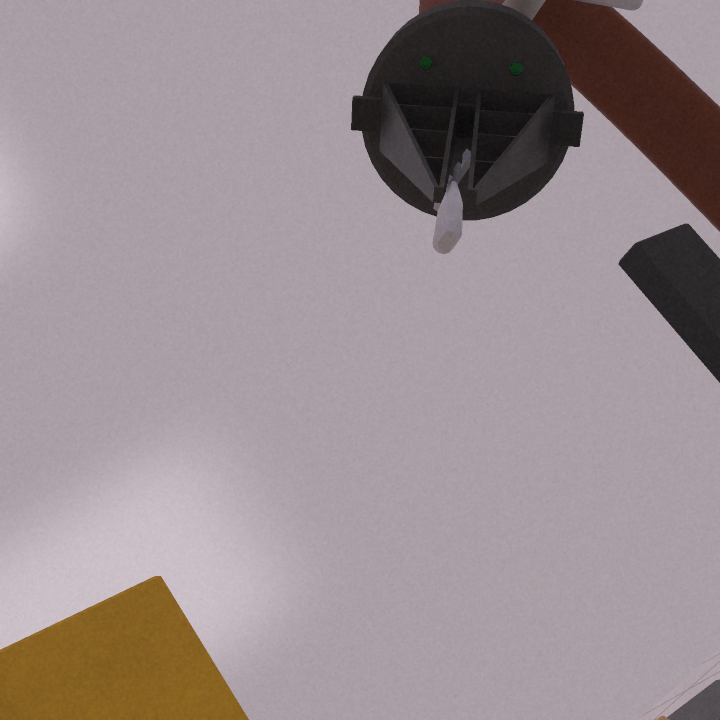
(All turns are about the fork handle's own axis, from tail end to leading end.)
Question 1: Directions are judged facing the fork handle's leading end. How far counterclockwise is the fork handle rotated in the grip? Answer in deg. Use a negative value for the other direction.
-29.7
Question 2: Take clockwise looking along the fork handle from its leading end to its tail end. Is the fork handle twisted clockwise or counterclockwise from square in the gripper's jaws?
Clockwise
